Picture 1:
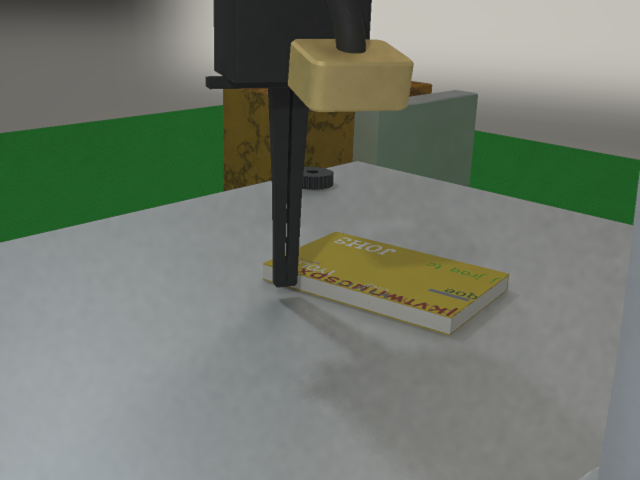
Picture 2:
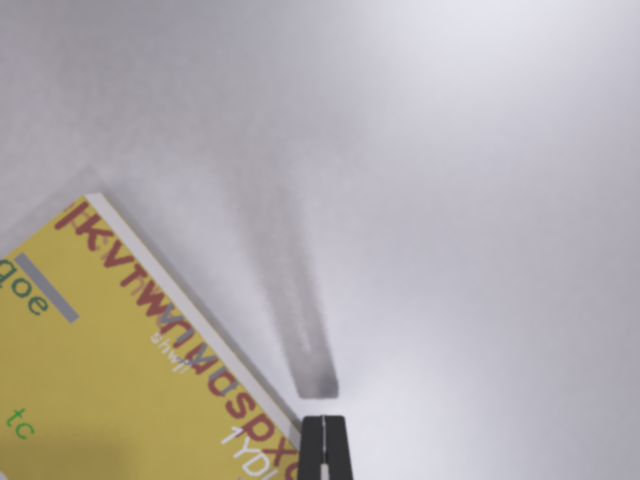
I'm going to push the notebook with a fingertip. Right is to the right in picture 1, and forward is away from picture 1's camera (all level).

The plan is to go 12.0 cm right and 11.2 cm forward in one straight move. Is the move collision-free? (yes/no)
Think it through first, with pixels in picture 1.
Path of the gripper's tip: [285, 285] to [447, 235]
Height above the table: 0.7 cm to 0.7 cm
After 0.6 cm, a finger hits the notebook at [302, 274].
Answer: no
